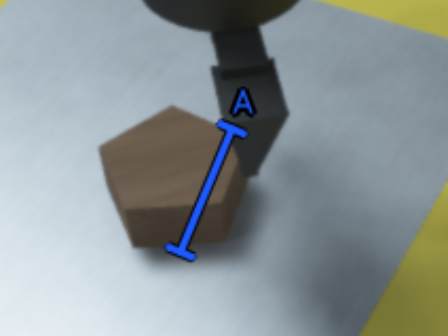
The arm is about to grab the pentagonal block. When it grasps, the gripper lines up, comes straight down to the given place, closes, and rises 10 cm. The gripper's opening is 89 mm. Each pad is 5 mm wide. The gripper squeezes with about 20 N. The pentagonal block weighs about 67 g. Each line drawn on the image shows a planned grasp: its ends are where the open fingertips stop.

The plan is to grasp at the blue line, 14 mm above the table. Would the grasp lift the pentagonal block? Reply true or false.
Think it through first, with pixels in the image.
Open fingertips: (180, 252) and (232, 128)
Way in: clear.
The fingers overlap it by 15 mm from their tips.
Width at the pads: 57 mm
Once gripped, the pads press on it about 20° from head-on.
Weight: about 67 g
Center of mass: (175, 179), 18 mm horizontally from the middle of where it's gripped
The pads can hold that.
Answer: true
